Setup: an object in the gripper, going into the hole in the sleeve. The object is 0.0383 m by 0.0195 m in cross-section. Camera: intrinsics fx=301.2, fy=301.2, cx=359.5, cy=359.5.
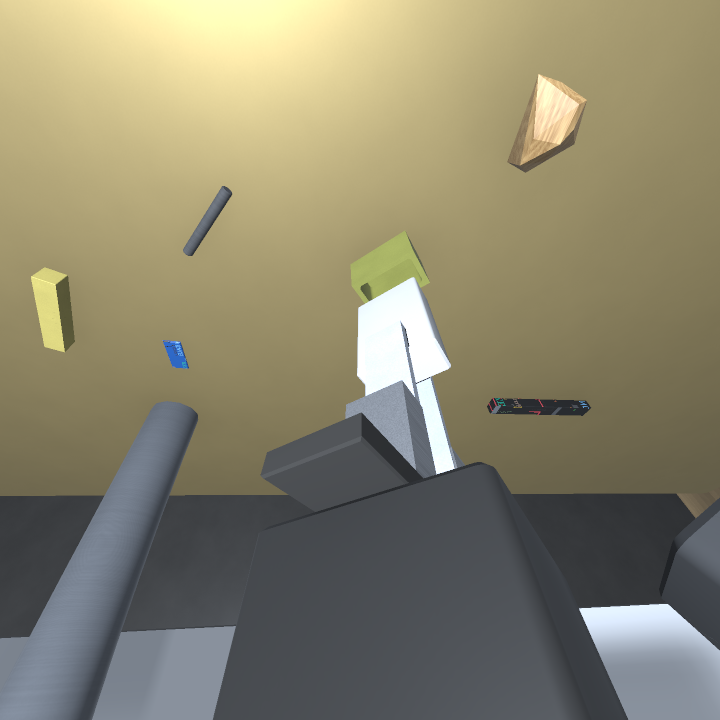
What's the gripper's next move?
Tilt the object's tail end 6.4 deg further from the camera, pivoting on its tip. Shift the object 2.0 mm to the right and 7.1 mm further from the camera. Then push it straight in.
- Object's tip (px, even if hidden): (392, 304)
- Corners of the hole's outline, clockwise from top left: (358, 287), (410, 257), (423, 281), (374, 308)
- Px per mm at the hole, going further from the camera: 1.2
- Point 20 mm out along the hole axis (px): (394, 300)
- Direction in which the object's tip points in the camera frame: [0.00, -0.62, 0.78]
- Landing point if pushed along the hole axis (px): (386, 276)
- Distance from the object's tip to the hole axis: 7.4 mm
